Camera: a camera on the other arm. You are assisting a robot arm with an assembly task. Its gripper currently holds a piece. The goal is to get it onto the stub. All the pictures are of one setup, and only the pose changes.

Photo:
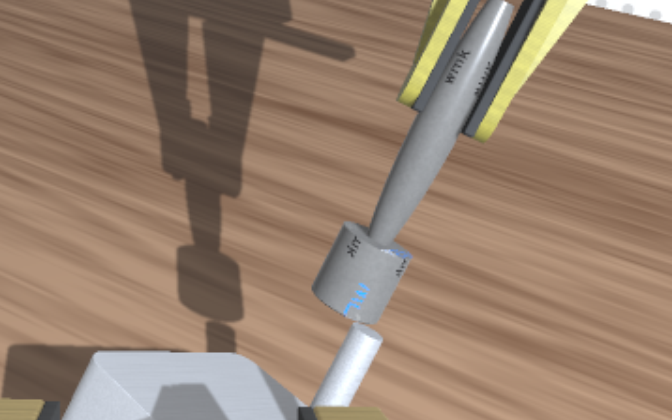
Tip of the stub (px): [368, 331]

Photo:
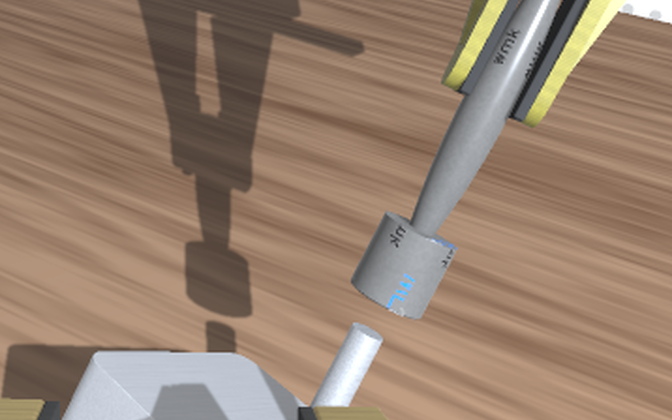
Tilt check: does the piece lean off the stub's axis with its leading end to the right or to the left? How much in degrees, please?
0°
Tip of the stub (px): [368, 331]

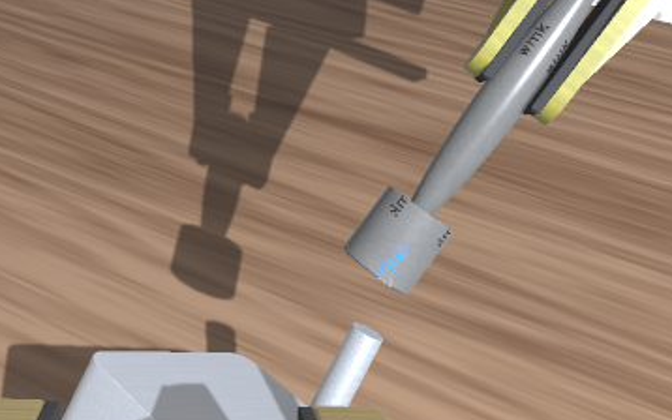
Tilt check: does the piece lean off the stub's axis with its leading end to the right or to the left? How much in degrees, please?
9° left
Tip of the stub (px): [368, 331]

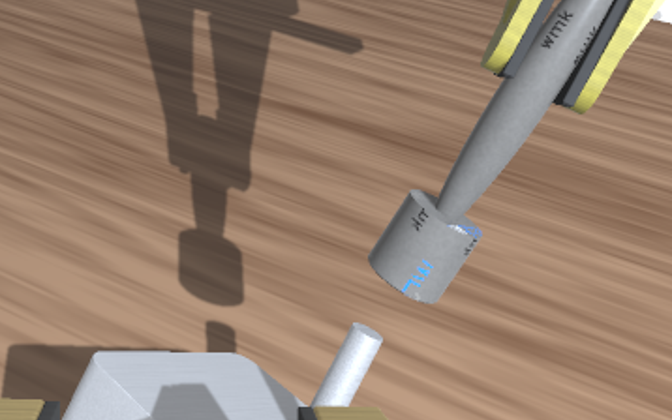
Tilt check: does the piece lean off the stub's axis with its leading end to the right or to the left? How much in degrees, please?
6° left
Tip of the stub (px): [368, 331]

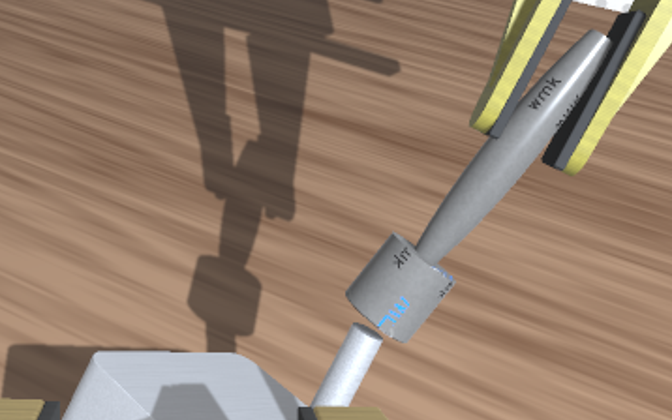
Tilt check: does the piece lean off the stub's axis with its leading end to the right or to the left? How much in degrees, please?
11° left
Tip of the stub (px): [368, 331]

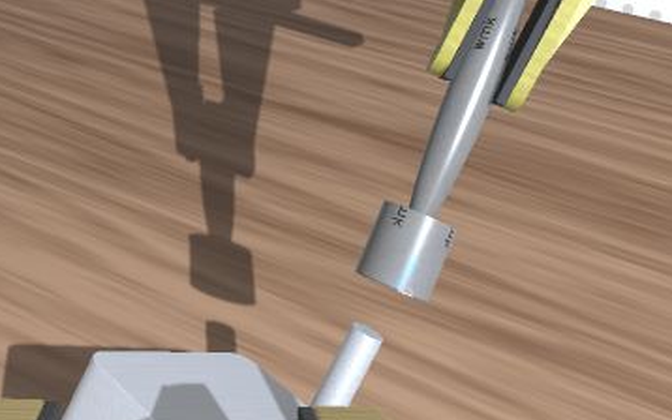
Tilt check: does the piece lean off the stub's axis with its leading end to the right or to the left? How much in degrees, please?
5° right
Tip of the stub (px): [368, 331]

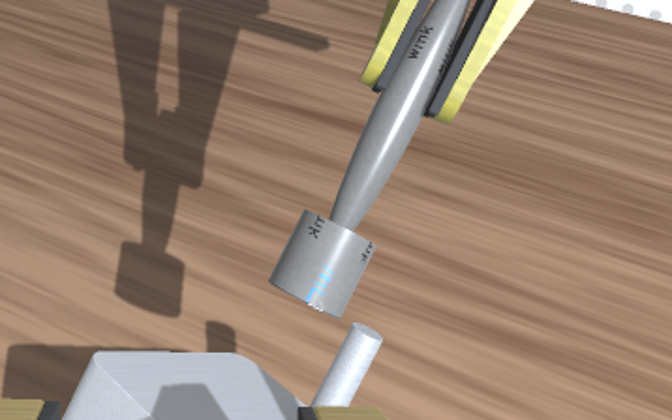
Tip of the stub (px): [368, 331]

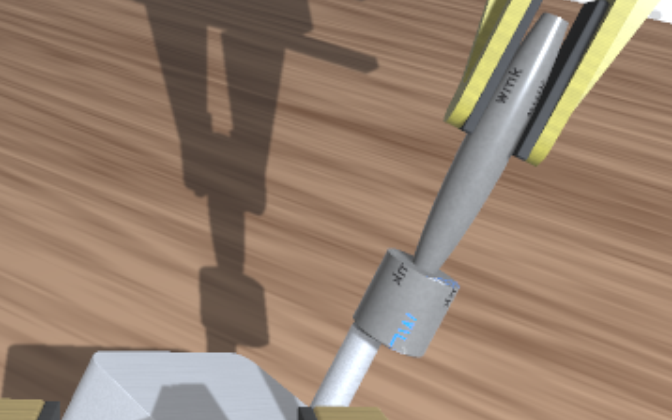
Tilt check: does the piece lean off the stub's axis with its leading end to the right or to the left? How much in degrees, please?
0°
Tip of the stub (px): [368, 331]
